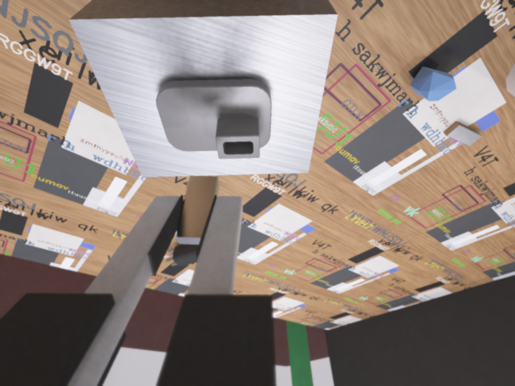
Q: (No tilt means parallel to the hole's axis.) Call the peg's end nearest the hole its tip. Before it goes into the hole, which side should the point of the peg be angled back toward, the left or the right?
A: It should be angled back toward the left.
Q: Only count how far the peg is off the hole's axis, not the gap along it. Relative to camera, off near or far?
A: Far
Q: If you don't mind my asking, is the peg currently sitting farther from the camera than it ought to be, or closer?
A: farther
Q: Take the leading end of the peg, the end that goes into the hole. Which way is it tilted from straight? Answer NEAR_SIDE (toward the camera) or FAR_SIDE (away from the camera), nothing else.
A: NEAR_SIDE
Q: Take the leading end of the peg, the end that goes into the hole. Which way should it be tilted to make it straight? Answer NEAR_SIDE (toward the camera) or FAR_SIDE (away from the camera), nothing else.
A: FAR_SIDE
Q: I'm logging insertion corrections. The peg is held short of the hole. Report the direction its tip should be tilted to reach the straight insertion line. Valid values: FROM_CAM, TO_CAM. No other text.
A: FROM_CAM
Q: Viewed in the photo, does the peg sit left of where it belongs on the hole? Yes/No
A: Yes
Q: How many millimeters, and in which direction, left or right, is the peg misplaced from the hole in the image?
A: 15.3 mm, left
